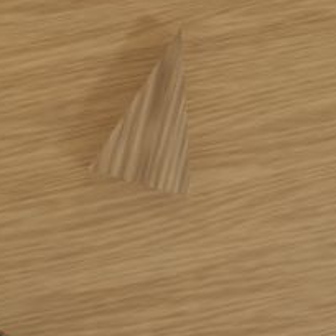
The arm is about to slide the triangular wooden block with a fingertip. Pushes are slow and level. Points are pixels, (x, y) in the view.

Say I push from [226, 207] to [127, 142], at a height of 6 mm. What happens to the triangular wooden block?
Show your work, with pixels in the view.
In the view, it goes mostly left.
The center of mass is at [152, 131].
The push's line passes below the center of mass.
Pushing left, below the center of mass, turns it clockwise.
Answer: It slides, and turns clockwise by about 50° (seen from above).
